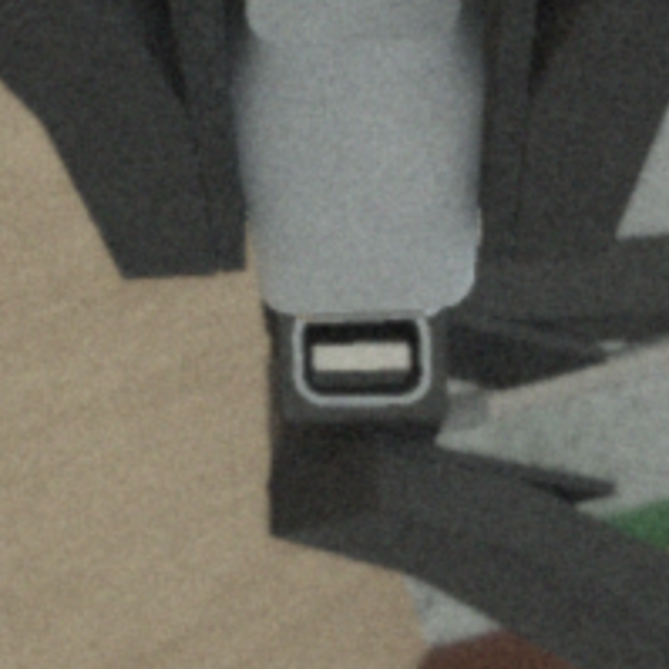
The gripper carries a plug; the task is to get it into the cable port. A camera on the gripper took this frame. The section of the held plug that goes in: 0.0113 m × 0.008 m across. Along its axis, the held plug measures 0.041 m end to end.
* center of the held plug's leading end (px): (365, 270)
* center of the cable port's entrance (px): (362, 354)
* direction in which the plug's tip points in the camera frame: [-0.01, 0.35, 0.93]
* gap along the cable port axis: 59.1 mm
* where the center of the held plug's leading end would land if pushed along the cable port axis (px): (318, 462)
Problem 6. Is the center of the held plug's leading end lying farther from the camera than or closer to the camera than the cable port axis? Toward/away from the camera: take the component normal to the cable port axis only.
closer
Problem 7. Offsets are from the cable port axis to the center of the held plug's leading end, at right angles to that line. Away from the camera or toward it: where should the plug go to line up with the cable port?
Away from it
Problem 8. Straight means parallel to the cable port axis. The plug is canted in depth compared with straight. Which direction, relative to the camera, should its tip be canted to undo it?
Away from the camera
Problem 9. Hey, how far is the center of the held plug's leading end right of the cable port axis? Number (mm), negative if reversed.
-1.5
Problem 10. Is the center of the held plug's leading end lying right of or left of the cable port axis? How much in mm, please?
1.5 mm left
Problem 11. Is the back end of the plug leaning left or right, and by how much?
Left, 7°
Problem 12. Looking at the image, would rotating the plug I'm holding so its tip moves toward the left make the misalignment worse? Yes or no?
No
